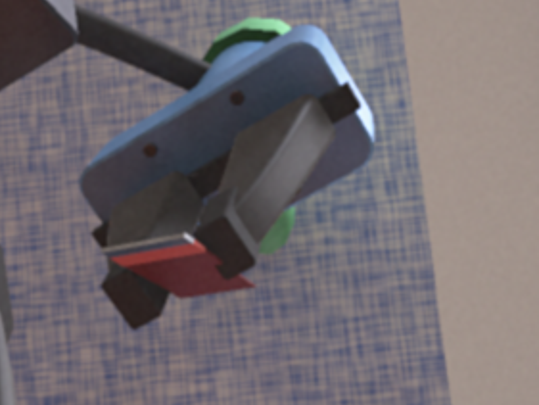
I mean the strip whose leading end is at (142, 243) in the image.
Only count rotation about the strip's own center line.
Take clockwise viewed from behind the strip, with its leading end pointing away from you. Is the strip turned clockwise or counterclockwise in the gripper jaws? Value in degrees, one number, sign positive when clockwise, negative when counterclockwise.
-18
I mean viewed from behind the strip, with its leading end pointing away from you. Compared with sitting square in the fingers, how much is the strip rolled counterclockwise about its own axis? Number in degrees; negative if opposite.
18
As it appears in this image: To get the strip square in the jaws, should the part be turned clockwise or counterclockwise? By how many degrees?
counterclockwise, 18 degrees
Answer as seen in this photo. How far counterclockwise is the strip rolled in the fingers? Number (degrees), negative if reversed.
-18
